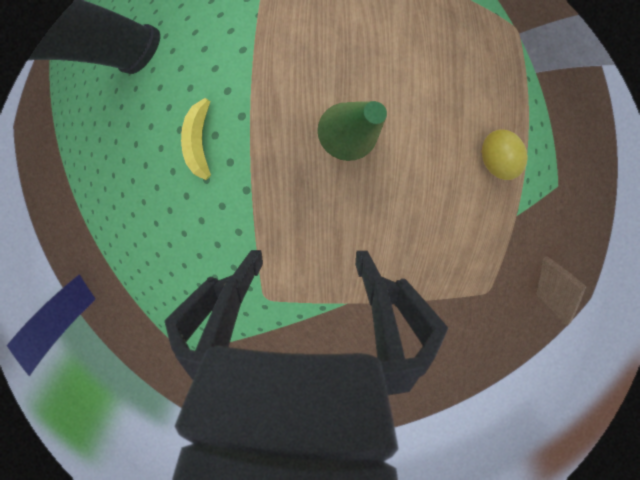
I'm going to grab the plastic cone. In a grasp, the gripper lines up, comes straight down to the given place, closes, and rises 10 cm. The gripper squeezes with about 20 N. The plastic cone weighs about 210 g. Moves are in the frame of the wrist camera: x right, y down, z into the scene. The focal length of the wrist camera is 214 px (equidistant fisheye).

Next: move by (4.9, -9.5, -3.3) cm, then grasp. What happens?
It's held firmly, and lifts cleanly.
